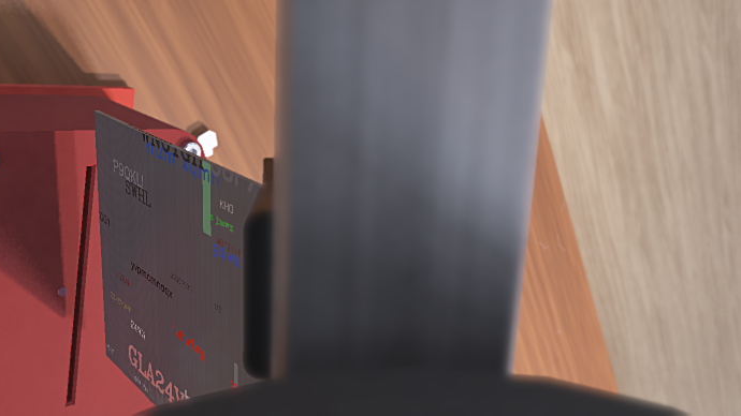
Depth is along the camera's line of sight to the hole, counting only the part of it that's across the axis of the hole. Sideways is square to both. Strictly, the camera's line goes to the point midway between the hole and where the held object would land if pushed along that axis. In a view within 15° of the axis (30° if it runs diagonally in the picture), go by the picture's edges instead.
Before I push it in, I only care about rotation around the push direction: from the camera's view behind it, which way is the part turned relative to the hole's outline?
Counterclockwise
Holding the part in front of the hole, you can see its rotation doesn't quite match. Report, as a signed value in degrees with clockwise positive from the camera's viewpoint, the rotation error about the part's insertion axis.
-8 degrees
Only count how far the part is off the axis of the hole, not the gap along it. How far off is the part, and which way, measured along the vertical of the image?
10.8 mm toward the top
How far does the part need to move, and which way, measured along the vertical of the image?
10.8 mm toward the bottom
